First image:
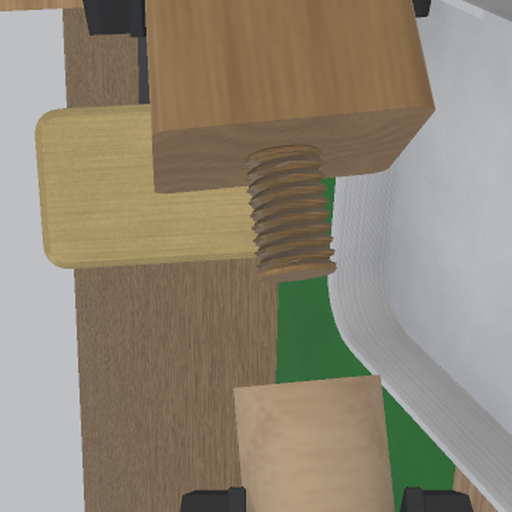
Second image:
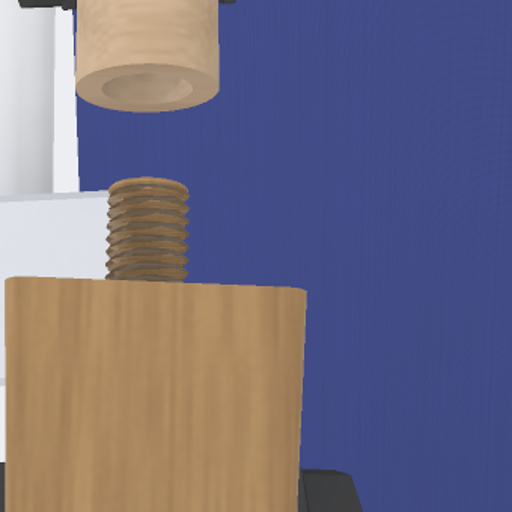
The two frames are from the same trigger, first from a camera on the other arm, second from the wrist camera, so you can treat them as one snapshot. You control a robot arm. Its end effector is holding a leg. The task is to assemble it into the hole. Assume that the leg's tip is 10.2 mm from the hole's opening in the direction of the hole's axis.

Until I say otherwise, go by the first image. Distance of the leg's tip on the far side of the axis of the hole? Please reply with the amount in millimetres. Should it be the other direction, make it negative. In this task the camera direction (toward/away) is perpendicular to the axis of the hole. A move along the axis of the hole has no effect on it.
0.1
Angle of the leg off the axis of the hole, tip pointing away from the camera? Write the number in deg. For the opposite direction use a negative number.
-2.2
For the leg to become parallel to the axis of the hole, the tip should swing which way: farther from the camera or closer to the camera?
Farther
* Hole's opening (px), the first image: x=306, y=381
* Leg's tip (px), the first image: x=297, y=275
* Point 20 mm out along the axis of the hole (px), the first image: x=286, y=176
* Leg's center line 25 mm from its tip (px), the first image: x=267, y=30
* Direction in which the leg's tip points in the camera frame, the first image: [0.11, 0.98, -0.15]
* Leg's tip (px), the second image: x=148, y=188
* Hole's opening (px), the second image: x=146, y=89
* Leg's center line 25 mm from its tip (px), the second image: x=143, y=452
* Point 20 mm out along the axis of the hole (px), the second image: x=146, y=289
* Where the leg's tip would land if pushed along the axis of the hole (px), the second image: x=148, y=88
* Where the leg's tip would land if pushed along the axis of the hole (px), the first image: x=308, y=381
